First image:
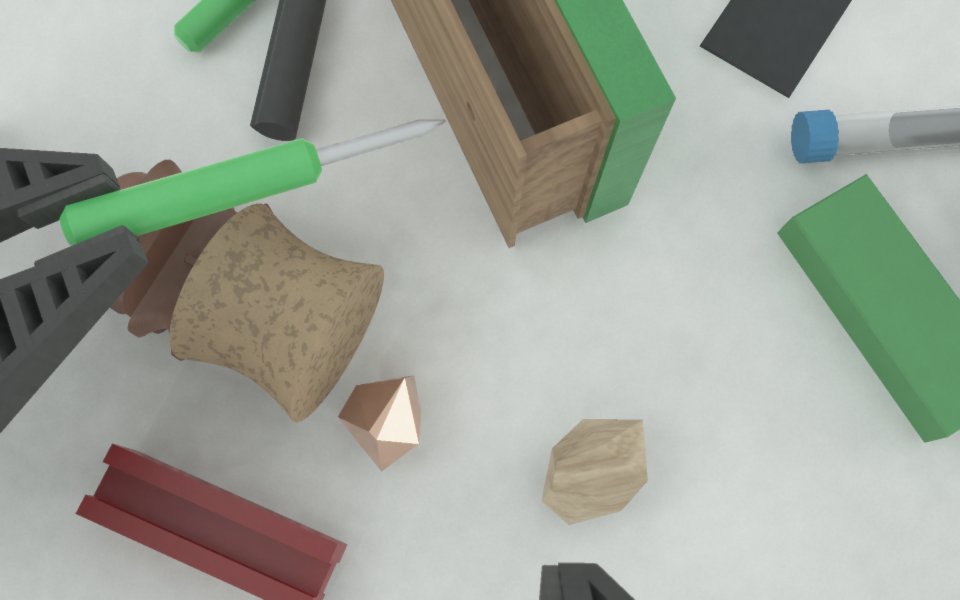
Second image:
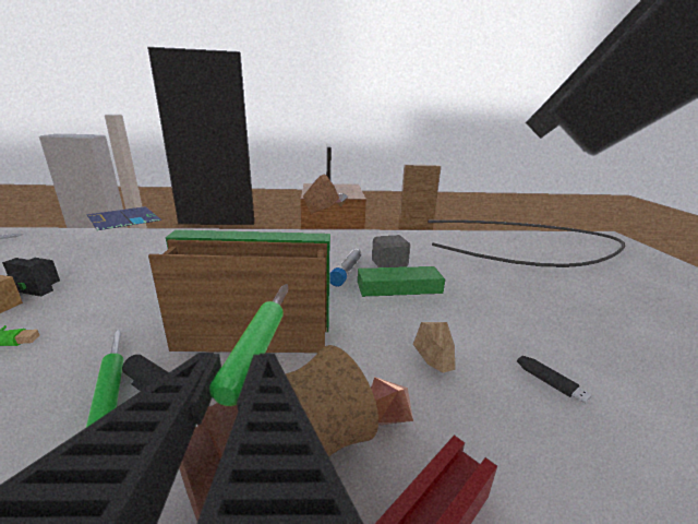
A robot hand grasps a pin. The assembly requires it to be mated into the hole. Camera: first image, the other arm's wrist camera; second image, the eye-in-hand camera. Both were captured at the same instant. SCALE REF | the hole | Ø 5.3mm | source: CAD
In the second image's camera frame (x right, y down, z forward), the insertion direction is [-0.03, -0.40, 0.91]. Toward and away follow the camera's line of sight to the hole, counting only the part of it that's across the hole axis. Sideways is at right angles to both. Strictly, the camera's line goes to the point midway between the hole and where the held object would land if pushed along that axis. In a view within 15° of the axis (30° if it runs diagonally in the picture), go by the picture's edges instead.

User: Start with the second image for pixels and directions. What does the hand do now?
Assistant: Tilt the pin's rear end 5.0° to the right and 4.6° further from the camera, pivoting on its tip. Move the pin 1.7 mm to the left and 16.0 mm further from the camera. Then slide it straight in.
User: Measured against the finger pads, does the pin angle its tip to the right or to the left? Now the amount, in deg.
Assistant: right, 3.4°
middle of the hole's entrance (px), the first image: (470, 111)
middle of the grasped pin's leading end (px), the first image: (445, 120)
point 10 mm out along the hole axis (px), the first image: (433, 126)
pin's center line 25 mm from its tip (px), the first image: (341, 151)
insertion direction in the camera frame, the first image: [0.91, -0.39, 0.11]
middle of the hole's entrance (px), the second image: (278, 299)
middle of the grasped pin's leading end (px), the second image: (287, 284)
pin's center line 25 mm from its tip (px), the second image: (275, 304)
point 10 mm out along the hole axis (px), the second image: (275, 309)
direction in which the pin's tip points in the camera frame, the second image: [0.03, -0.30, 0.95]
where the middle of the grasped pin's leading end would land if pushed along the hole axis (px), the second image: (289, 276)
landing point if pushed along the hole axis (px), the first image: (481, 106)
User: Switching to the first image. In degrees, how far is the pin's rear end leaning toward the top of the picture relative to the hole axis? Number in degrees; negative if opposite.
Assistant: 5.5
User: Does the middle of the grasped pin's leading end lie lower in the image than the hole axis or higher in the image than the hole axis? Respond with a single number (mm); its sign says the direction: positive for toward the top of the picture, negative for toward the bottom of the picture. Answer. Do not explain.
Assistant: 0.1
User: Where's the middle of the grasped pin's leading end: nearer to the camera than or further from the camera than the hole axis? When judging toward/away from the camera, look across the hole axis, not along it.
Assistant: nearer
